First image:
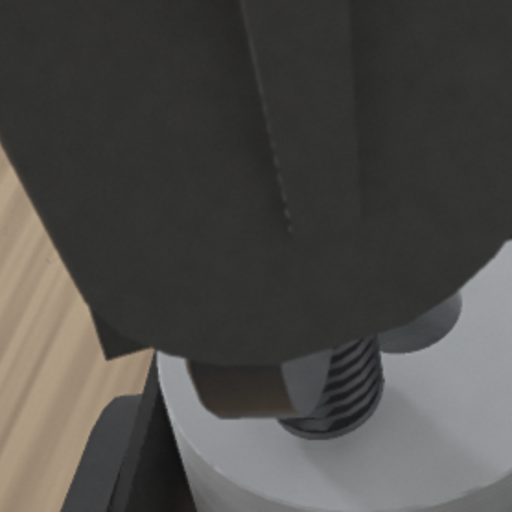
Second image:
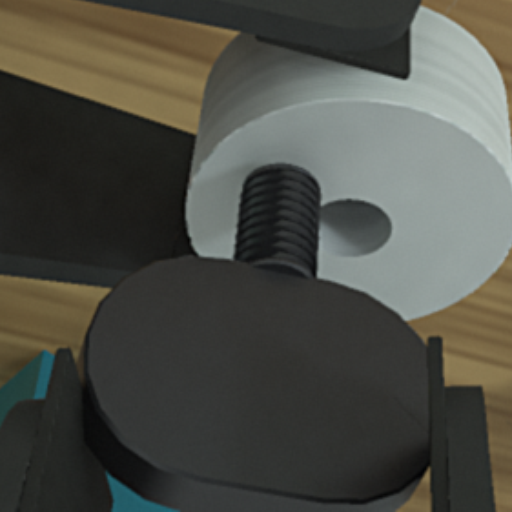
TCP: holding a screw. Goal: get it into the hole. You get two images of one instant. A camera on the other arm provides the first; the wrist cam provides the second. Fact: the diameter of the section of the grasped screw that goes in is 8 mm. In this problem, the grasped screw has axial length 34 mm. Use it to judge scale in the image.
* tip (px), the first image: [327, 393]
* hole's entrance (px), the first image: [403, 306]
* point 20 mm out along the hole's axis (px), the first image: [380, 104]
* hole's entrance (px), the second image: [349, 228]
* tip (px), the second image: [281, 189]
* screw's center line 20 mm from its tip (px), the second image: [267, 360]
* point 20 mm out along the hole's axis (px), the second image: [345, 397]
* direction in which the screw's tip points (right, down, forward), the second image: [-0.03, -0.60, 0.80]
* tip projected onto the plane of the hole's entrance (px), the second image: [282, 181]
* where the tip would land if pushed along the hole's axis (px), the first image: [329, 403]

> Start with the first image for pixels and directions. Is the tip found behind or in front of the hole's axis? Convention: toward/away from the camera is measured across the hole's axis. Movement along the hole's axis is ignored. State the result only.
in front

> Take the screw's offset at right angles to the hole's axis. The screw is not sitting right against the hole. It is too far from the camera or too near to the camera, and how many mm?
Too near to the camera, by 7.2 mm.

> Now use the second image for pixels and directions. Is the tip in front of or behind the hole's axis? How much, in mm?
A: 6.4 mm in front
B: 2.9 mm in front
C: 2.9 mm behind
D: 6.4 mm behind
A
